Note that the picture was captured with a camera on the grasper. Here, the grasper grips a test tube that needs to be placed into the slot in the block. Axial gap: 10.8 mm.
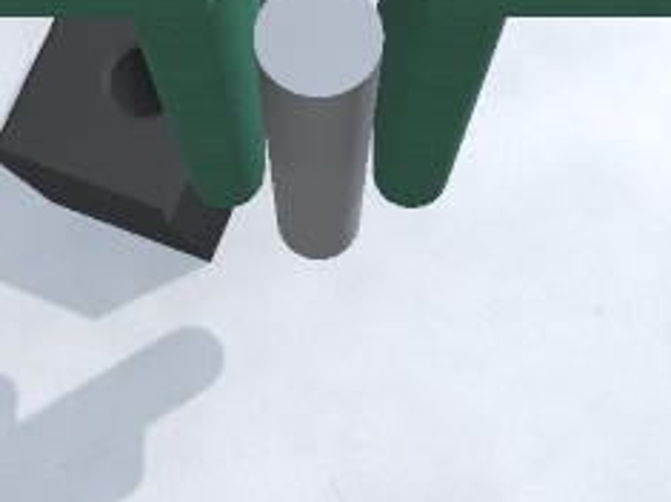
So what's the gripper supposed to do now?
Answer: Swing the test tube's top 7° left, pivoting on its leading end. Shift the test tube 31.9 mm left and 29.1 mm up in the image. Then slide it straight in.
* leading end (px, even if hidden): (318, 221)
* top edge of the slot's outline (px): (146, 43)
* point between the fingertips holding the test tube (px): (318, 118)
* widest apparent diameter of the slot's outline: 76 px
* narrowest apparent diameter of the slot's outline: 69 px
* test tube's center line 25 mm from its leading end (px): (318, 174)
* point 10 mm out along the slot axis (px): (128, 57)
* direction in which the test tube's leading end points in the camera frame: [0.00, 0.30, 0.96]
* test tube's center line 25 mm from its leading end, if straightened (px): (294, 177)
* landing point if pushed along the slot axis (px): (327, 236)
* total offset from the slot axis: 43.1 mm
